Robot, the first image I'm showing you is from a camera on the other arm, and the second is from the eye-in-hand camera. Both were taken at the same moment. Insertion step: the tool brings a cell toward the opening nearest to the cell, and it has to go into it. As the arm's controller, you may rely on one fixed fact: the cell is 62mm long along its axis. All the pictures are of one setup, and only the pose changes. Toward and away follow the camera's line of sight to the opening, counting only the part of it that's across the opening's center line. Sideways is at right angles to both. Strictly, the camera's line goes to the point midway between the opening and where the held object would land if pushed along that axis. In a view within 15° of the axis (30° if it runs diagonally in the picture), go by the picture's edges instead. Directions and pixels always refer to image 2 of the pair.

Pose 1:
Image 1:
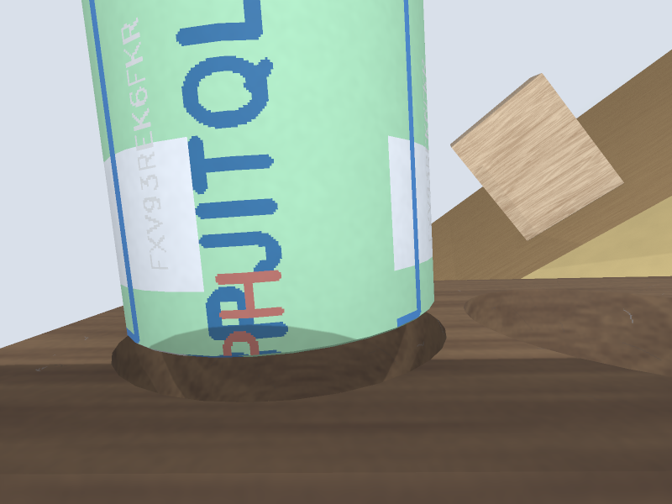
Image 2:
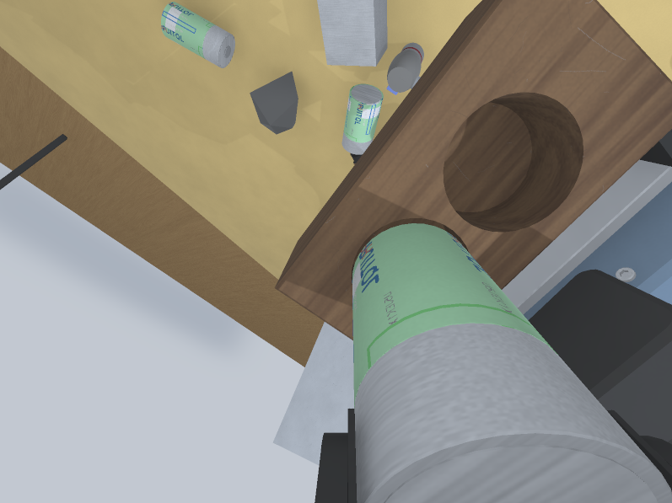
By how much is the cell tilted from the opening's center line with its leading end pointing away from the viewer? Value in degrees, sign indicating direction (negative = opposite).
-2.8
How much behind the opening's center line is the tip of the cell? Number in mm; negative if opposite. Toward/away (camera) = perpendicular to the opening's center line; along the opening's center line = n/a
-0.7
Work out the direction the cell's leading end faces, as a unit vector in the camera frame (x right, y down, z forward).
[0.04, -0.38, 0.92]
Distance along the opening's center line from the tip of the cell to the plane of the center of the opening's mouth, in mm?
2.5 mm

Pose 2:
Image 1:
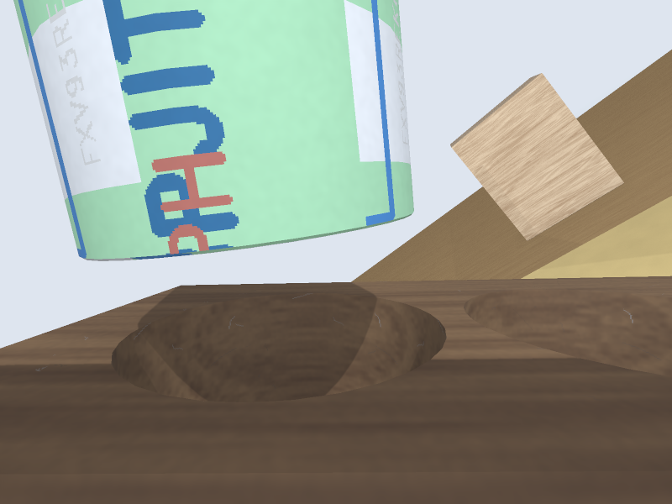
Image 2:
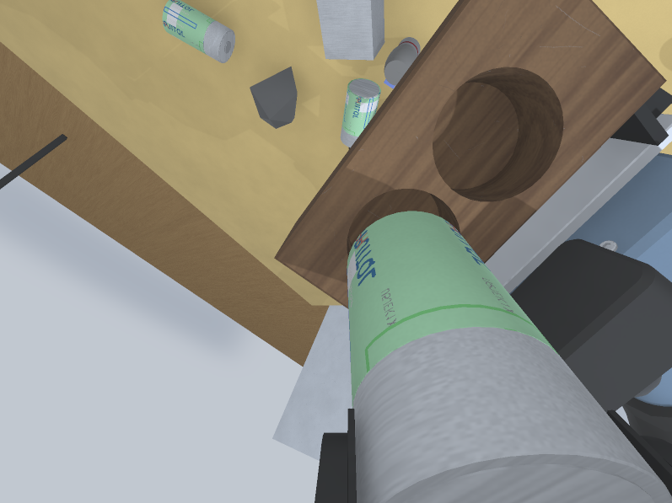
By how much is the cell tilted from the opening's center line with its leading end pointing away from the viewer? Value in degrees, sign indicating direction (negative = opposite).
-7.4
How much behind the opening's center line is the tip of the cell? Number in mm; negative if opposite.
1.9
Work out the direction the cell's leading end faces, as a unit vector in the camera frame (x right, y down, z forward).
[0.01, -0.45, 0.89]
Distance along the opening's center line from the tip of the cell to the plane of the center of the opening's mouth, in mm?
11.0 mm

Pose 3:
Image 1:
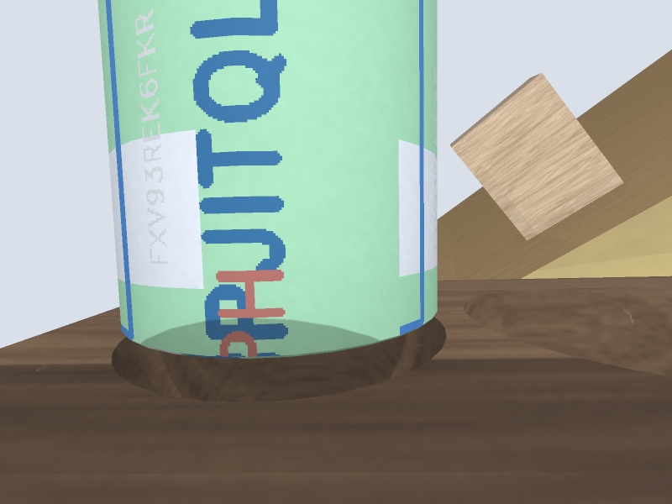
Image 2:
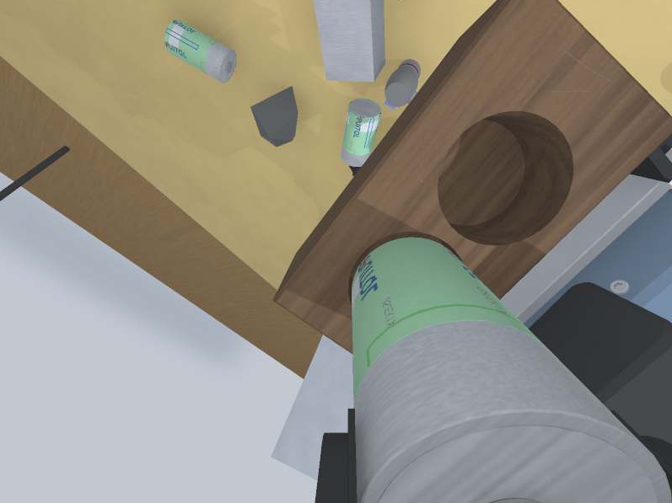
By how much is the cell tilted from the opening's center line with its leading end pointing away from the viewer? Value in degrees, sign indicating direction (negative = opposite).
0.0
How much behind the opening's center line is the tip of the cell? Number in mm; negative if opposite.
0.0
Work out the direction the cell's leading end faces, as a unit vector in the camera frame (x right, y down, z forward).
[0.04, -0.30, 0.95]
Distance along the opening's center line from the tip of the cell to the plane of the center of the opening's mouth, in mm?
2.2 mm

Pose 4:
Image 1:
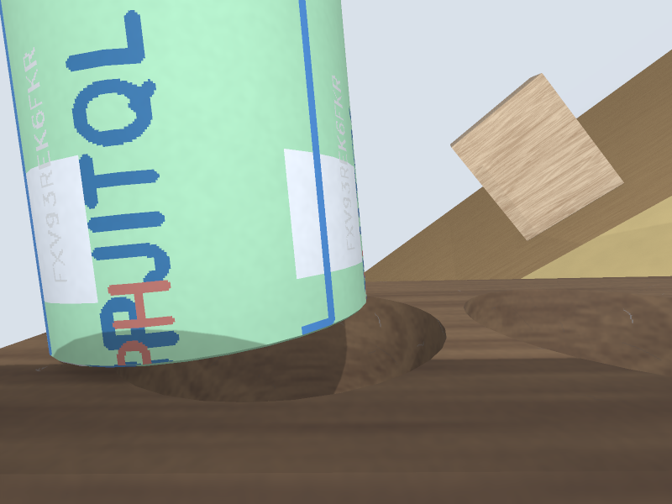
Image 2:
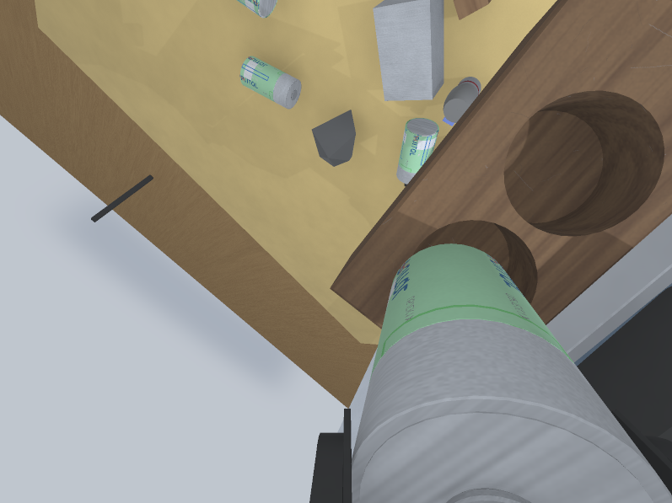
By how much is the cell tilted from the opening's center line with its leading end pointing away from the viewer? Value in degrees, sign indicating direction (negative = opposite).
-1.0
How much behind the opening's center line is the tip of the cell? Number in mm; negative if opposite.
2.2
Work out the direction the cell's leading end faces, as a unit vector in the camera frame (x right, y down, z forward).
[0.25, -0.26, 0.93]
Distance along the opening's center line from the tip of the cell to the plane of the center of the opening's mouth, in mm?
1.2 mm
